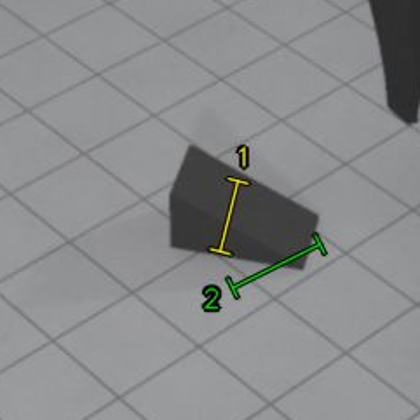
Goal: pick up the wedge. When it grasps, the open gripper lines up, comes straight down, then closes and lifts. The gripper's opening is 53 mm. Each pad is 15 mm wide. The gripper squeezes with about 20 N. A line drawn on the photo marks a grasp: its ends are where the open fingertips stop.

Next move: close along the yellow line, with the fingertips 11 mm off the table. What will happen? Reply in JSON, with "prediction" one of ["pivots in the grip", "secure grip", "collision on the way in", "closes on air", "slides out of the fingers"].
{"prediction": "secure grip"}
